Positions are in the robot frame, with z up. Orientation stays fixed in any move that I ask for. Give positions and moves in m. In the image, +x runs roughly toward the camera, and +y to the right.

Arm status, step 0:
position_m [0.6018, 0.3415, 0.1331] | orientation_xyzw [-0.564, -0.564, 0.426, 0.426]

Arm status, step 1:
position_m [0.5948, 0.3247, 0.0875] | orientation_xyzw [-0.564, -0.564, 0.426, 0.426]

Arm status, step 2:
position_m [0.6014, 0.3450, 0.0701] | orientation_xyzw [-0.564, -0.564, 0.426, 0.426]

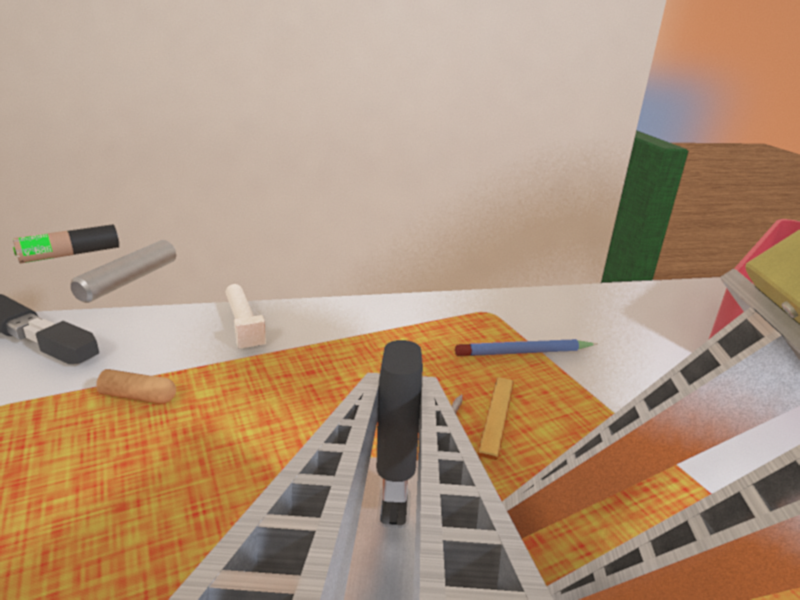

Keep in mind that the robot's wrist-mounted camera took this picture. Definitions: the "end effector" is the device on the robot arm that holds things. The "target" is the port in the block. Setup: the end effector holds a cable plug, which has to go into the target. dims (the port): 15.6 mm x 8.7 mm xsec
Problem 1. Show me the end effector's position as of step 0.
[0.6018, 0.3415, 0.1331]
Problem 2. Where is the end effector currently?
[0.6014, 0.3450, 0.0701]
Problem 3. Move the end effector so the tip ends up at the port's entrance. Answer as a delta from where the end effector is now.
[0.0000, -0.0001, -0.0096]
